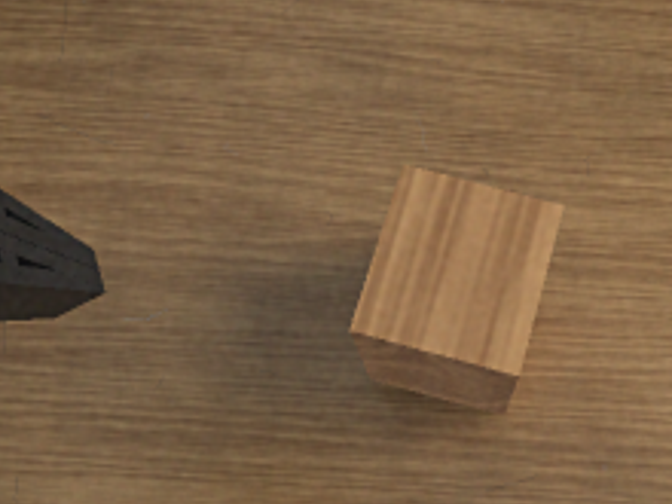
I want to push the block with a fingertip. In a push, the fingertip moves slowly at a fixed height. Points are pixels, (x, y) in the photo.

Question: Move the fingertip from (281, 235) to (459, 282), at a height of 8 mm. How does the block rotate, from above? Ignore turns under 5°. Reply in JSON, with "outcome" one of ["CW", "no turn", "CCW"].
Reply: {"outcome": "CW"}
